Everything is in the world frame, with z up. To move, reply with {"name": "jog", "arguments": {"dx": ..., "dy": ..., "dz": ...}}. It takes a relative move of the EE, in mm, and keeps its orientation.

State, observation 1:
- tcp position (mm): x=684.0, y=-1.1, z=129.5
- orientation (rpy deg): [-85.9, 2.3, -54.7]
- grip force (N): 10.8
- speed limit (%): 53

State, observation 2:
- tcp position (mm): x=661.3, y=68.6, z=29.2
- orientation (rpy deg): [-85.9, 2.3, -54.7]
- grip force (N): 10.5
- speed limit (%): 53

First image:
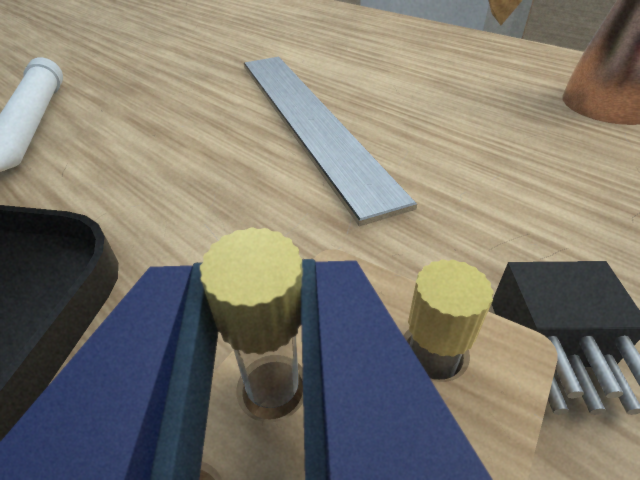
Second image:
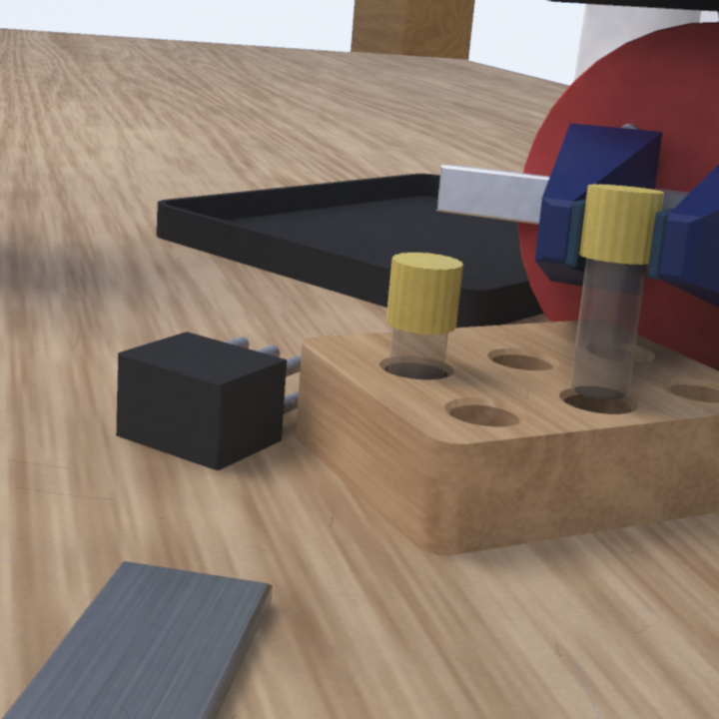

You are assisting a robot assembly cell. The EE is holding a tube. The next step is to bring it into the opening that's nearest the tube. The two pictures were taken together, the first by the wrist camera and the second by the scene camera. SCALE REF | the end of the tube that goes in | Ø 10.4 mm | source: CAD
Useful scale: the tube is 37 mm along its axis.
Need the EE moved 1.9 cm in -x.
{"name": "jog", "arguments": {"dx": -19.0, "dy": 0.0, "dz": 0.0}}
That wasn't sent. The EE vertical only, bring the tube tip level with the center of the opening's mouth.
{"name": "jog", "arguments": {"dx": 0.0, "dy": 0.0, "dz": -1.5}}
